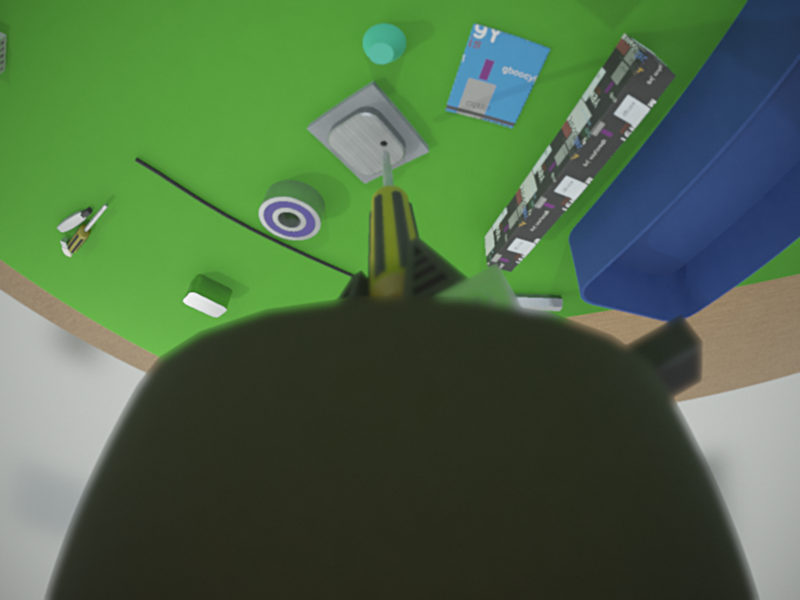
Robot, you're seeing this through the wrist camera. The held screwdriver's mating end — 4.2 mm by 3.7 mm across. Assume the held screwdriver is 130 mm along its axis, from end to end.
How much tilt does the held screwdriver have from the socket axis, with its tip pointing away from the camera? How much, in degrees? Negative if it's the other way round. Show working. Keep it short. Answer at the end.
If it were straight, the held screwdriver would be seen about 38° from end-on
It's seen about 15° from end-on
Its tail end leans 38 - 15 = 23° towards the camera, so its tip points away from the camera
So: 23
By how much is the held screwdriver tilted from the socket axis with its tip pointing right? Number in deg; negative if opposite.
-4
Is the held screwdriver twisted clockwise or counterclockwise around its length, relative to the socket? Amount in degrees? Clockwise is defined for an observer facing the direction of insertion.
Unclear from this view: probably between 28° clockwise and 10° counterclockwise. A closer look or another angle would help.
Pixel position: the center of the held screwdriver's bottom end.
[385, 153]
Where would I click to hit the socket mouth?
[383, 143]
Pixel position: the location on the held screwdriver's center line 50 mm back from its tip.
[388, 184]
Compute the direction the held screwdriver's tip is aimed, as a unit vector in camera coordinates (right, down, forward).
[-0.06, -0.61, 0.79]
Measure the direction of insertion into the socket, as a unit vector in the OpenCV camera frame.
[0.07, -0.86, 0.50]
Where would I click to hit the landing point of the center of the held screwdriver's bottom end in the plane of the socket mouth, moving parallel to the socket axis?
[387, 144]
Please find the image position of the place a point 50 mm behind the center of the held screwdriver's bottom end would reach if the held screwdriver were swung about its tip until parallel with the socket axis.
[374, 222]
